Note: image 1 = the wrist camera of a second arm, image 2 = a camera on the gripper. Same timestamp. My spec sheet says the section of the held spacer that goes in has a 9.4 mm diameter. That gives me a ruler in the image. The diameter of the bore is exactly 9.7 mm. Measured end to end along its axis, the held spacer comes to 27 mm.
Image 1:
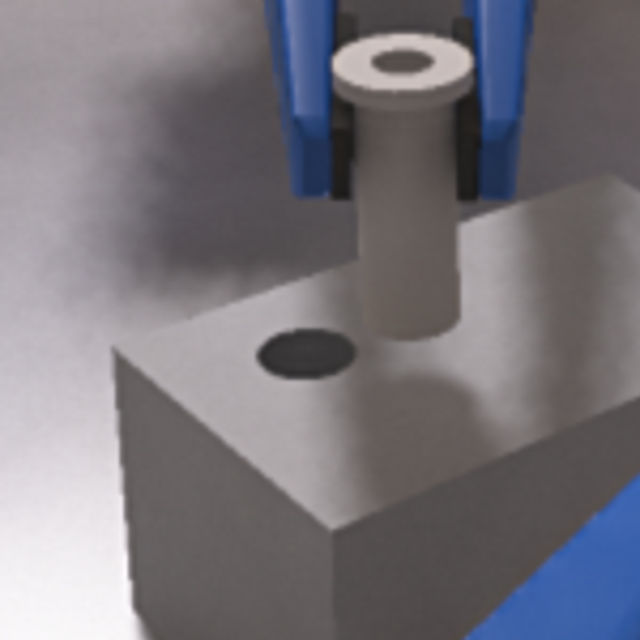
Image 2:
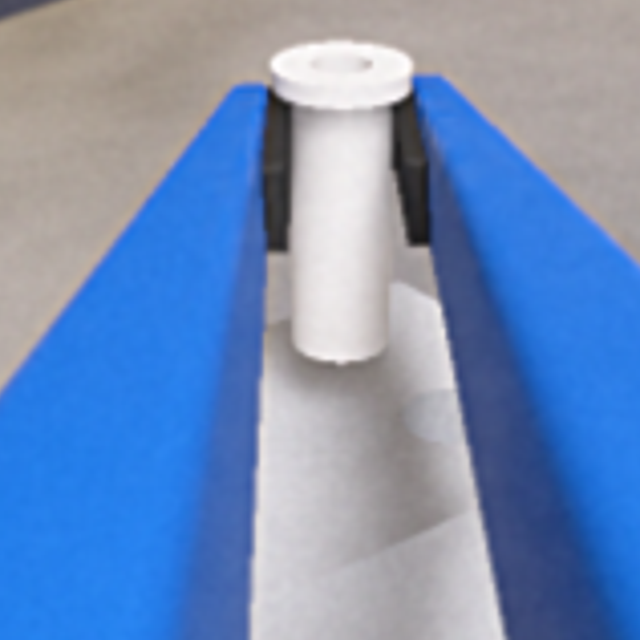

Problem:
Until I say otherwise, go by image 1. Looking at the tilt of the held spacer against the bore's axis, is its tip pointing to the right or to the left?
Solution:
right
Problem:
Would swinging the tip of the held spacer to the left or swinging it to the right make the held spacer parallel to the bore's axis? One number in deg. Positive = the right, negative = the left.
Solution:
-1.5
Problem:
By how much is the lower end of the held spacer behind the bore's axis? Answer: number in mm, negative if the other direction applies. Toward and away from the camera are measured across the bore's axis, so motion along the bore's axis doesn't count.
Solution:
-3.9
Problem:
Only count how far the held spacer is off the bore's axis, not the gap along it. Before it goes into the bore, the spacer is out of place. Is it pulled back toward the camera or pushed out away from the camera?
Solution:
Pulled back
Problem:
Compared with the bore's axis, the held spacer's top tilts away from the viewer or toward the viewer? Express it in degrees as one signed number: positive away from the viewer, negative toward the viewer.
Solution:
+1.6
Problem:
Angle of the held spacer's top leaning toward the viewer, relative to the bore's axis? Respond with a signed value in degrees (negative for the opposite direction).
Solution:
-1.6
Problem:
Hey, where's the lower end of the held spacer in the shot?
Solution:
(411, 316)
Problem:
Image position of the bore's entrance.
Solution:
(306, 353)
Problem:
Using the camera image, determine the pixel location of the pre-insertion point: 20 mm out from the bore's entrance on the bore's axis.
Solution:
(301, 177)
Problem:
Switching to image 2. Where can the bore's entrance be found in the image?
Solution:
(451, 415)
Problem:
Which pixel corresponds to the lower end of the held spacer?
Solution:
(340, 336)
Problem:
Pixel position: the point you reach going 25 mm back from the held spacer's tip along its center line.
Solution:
(341, 87)
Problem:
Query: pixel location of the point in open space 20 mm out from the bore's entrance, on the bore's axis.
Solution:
(450, 215)
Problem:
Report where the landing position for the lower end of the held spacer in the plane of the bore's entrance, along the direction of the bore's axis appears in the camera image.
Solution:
(341, 397)
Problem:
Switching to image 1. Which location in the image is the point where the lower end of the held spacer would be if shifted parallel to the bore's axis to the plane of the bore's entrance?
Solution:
(412, 371)
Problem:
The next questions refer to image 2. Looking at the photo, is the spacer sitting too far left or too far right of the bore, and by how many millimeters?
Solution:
Too far left, 10.4 mm
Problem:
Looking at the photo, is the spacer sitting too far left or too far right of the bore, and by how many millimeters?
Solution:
Too far left, 10.4 mm
